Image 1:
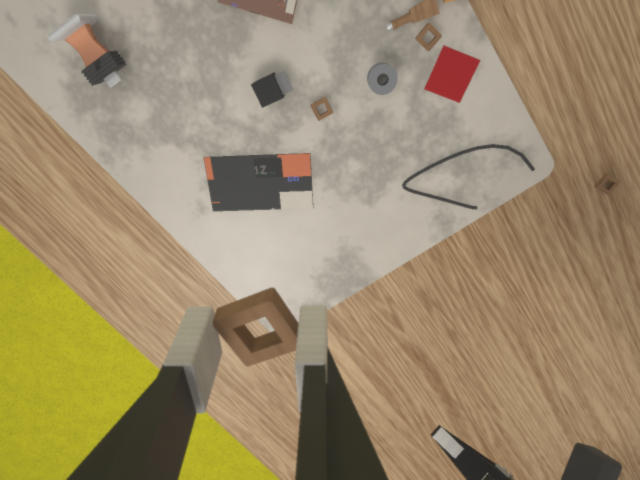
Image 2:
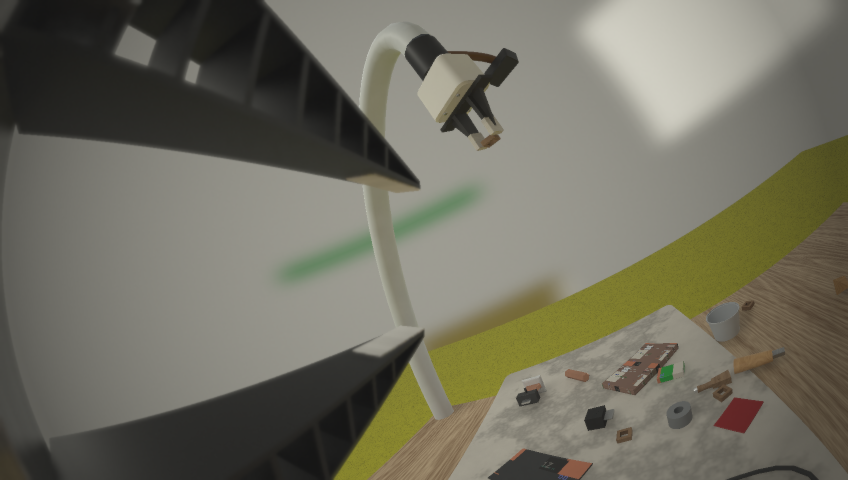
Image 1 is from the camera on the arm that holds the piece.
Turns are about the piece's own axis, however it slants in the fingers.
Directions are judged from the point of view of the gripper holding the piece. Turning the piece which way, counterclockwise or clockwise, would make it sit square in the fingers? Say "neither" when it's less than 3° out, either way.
clockwise

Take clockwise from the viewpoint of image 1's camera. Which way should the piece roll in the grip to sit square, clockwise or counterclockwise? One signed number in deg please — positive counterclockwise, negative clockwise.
-24

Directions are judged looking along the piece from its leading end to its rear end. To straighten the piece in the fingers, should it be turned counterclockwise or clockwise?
counterclockwise

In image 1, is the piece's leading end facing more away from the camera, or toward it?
away

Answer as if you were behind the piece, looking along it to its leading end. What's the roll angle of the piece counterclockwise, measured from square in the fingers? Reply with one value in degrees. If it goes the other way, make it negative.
24
